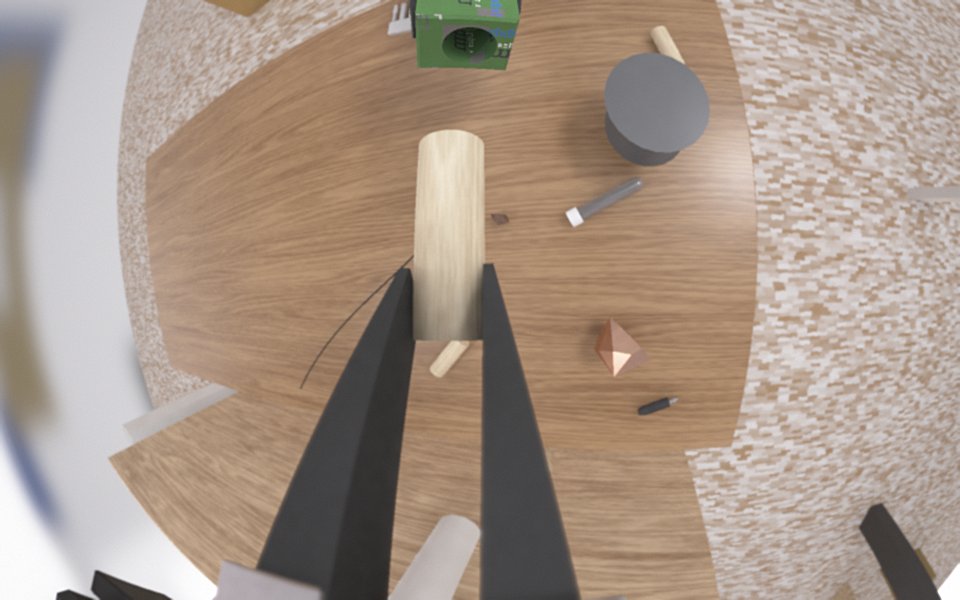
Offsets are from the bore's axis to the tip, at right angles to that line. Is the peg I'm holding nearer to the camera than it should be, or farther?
It's nearer than it should be.
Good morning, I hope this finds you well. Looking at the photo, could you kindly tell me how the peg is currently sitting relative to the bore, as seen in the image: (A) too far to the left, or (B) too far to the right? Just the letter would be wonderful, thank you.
A
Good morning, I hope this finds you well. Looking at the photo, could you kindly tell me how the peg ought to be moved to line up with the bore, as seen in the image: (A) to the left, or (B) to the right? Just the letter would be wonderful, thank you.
B
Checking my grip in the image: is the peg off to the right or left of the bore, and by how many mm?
Left, 6 mm
